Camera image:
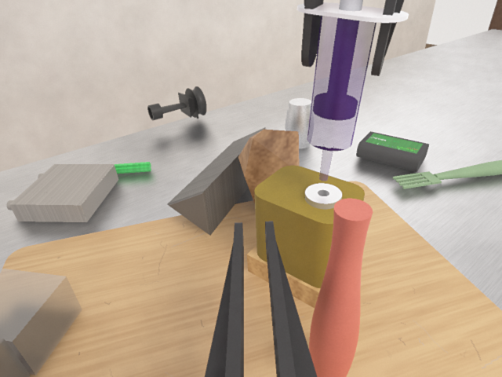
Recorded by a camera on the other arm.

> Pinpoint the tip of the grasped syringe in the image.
(323, 178)

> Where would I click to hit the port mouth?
(323, 193)

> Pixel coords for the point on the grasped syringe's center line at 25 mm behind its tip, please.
(329, 138)

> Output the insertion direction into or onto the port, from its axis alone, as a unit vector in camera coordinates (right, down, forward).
[0.03, 0.84, 0.55]

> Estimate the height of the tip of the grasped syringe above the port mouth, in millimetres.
7.1

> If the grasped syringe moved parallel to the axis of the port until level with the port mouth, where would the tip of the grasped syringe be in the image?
(322, 189)

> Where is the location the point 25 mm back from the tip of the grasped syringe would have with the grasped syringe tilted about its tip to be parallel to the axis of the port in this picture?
(327, 138)

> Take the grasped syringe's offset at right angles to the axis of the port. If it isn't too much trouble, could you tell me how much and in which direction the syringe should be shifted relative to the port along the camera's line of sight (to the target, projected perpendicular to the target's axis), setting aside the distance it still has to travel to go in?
3.5 mm toward the camera

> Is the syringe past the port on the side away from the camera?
Yes

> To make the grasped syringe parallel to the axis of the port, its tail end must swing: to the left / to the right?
Left

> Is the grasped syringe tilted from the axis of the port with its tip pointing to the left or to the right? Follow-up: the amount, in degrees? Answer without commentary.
3.1° left

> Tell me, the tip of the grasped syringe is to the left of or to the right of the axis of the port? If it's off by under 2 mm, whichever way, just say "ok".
ok

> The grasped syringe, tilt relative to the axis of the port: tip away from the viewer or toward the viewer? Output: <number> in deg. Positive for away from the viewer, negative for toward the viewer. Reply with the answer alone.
1.7
